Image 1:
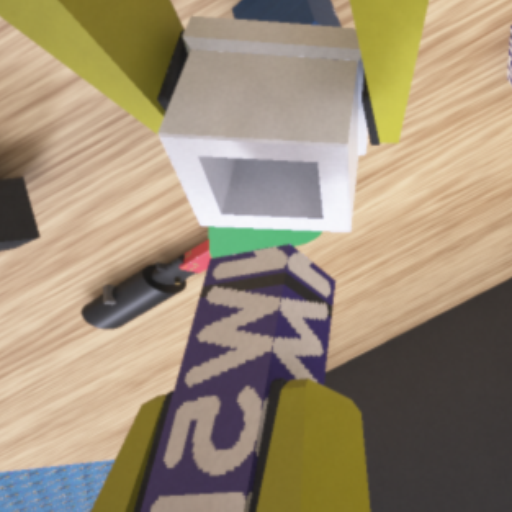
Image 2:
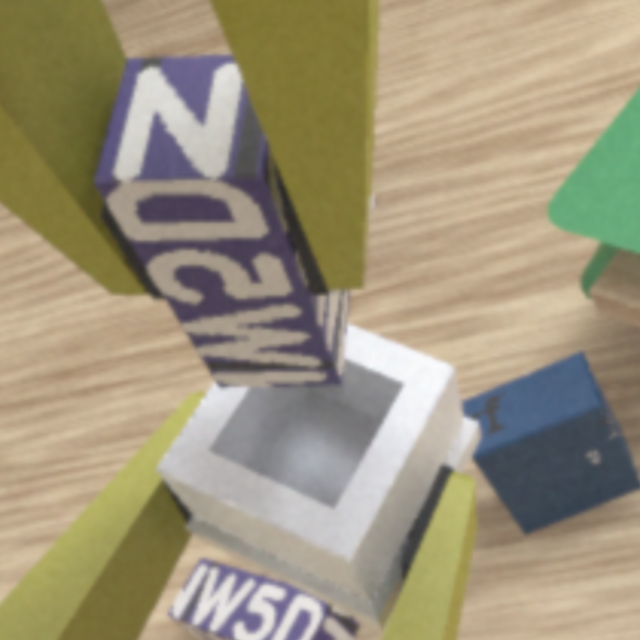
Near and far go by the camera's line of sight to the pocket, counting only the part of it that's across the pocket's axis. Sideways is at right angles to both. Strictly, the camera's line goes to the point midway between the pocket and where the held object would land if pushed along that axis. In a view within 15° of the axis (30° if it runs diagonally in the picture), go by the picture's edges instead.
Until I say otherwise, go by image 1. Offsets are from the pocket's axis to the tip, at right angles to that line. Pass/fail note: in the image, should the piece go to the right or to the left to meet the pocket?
To the left

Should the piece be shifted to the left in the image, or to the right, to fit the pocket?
It should be shifted to the left.

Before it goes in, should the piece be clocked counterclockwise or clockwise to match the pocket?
clockwise

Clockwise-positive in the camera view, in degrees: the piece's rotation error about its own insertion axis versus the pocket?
-26°

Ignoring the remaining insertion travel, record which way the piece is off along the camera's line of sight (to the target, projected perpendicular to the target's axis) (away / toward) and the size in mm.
Away, 4 mm
